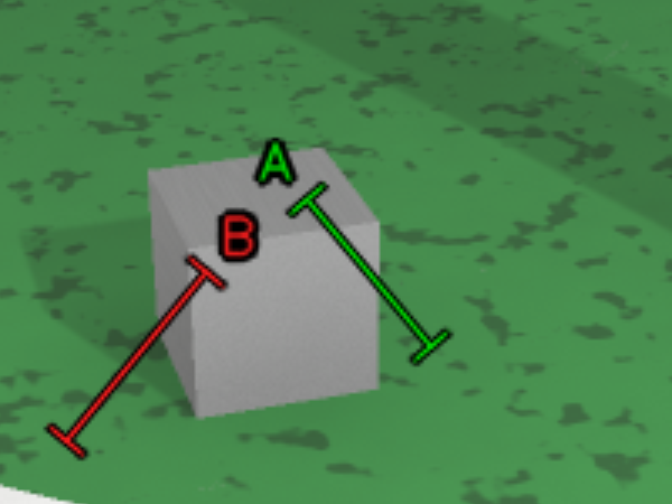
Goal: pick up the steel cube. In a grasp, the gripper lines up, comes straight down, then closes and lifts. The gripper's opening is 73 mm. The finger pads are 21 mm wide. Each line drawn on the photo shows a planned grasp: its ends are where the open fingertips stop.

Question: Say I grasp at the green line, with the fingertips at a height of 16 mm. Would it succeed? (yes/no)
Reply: yes
